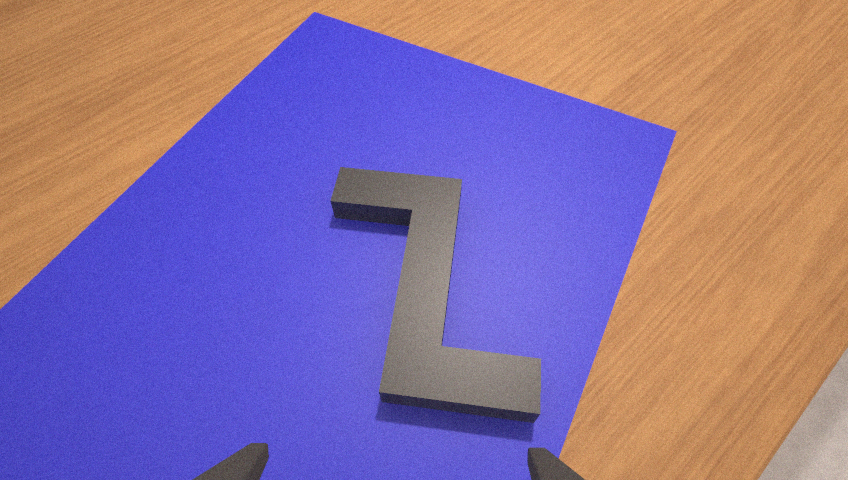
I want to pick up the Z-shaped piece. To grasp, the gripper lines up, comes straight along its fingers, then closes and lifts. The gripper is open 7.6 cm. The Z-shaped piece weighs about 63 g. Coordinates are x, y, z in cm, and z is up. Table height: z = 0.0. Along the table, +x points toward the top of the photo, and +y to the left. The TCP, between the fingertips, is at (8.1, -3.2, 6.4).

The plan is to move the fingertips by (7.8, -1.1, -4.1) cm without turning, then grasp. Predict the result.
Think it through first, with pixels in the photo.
Open fingertips: (346, 281) and (518, 283)
Their height above the table: 2.3 cm
Way in: clear.
Between the pads: nothing. They close 0.8 cm to the side of it.
Answer: The fingers miss it, and close on air.
